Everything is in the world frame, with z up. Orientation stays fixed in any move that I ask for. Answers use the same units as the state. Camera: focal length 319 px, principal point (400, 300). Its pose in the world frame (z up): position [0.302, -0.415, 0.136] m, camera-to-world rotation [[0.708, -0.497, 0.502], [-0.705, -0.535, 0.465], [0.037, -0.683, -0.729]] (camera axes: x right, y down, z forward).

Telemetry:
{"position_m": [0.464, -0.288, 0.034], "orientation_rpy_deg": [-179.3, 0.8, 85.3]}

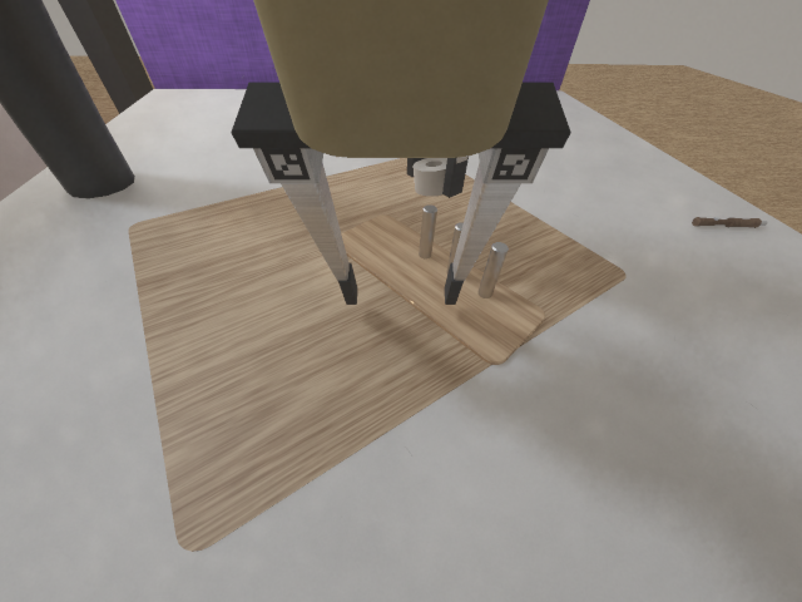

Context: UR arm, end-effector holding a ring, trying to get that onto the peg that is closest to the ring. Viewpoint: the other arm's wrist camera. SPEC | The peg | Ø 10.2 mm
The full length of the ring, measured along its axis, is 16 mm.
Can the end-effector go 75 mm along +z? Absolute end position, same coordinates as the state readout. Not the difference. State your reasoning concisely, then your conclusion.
Now at [0.464, -0.288, 0.034]
Move by [0.000, 0.000, 0.075]
x: 0.464 + 0.000 = 0.464
y: -0.288 + 0.000 = -0.288
z: 0.034 + 0.075 = 0.109
Answer: [0.464, -0.288, 0.109]
